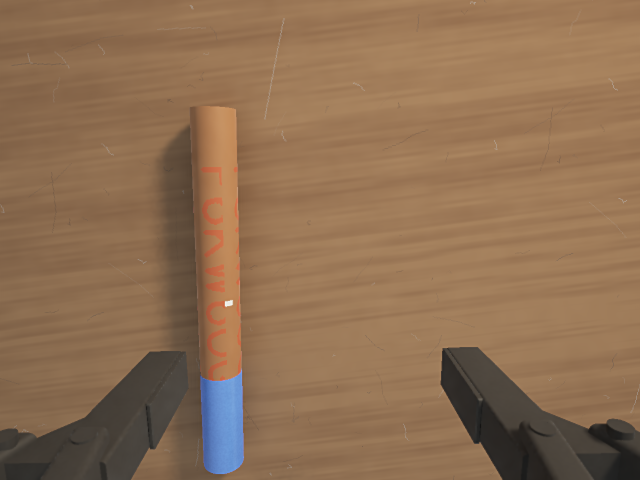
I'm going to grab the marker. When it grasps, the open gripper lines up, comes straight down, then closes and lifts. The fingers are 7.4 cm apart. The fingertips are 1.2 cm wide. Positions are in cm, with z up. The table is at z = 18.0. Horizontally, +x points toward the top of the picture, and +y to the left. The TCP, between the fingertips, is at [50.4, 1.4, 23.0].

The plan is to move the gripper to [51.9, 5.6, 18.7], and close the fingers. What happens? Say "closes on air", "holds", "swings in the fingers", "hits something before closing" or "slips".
holds

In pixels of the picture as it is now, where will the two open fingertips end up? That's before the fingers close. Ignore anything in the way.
[107, 278] and [302, 276]

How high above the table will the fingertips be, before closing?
0.7 cm

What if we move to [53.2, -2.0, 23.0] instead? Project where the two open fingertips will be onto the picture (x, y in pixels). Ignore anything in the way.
[304, 275] and [566, 272]

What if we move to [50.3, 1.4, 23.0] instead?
[187, 373] and [440, 370]

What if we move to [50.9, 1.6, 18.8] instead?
[215, 303] and [406, 301]
